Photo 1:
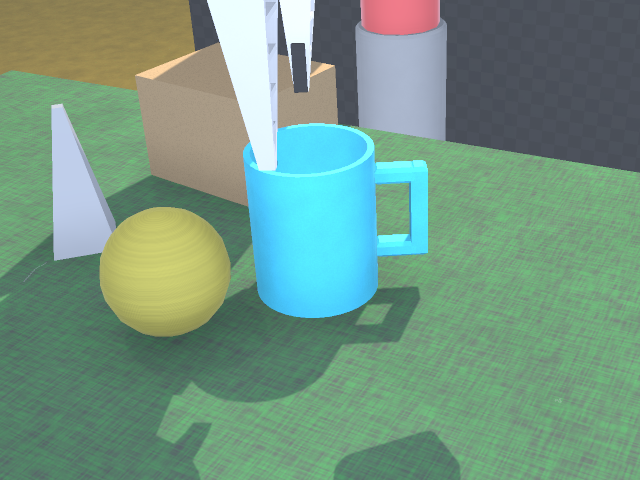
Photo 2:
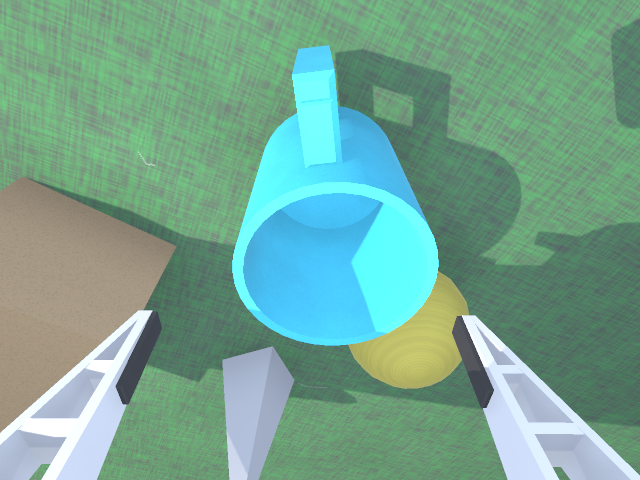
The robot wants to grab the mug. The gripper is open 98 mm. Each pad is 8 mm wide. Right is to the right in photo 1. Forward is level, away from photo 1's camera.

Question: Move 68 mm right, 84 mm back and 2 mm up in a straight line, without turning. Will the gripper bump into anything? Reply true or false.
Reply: false
